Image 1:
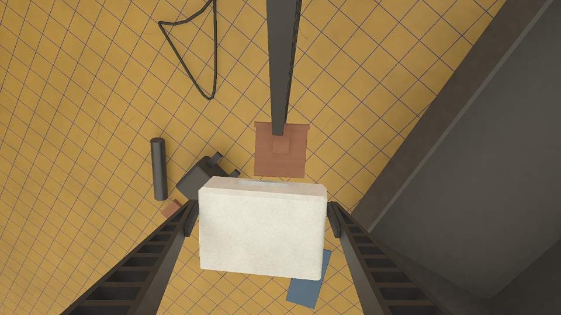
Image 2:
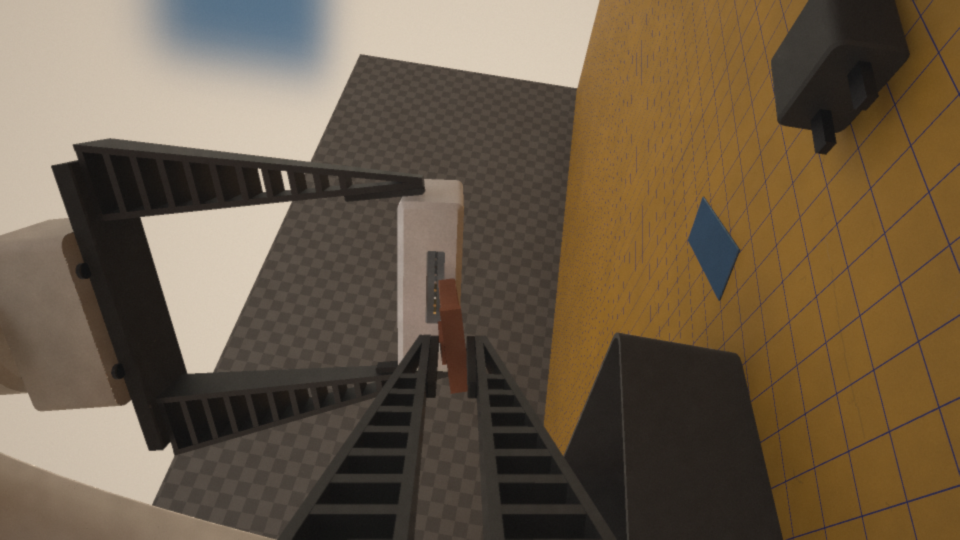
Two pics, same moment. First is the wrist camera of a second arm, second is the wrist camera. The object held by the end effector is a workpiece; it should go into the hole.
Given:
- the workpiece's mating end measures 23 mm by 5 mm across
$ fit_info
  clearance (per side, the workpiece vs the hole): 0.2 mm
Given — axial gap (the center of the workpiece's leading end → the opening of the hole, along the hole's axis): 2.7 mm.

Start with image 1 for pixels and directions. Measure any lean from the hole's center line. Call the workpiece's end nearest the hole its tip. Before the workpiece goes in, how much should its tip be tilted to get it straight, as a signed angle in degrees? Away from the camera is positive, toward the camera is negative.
+4°

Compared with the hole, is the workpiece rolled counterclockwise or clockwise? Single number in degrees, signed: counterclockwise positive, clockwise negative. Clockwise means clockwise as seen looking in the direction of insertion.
8

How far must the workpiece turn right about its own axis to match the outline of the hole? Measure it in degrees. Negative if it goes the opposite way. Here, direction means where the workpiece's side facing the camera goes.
-8

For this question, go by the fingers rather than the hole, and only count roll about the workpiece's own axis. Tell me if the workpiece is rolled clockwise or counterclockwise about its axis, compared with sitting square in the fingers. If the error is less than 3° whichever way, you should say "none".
counterclockwise

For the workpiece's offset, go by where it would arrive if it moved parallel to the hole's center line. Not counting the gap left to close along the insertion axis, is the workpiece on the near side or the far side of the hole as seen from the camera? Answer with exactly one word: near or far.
far

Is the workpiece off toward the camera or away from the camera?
away from the camera

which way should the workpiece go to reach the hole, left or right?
left

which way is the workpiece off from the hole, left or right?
right
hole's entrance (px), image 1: (261, 184)
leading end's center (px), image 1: (278, 176)
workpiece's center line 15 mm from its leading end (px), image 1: (280, 143)
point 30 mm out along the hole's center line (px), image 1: (263, 117)
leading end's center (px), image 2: (450, 314)
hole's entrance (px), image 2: (435, 288)
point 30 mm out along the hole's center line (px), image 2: (430, 331)
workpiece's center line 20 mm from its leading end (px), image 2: (454, 344)
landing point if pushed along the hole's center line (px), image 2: (451, 310)
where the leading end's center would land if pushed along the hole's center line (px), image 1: (278, 181)

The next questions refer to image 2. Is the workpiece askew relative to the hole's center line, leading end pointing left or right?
left

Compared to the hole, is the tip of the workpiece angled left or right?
Left.
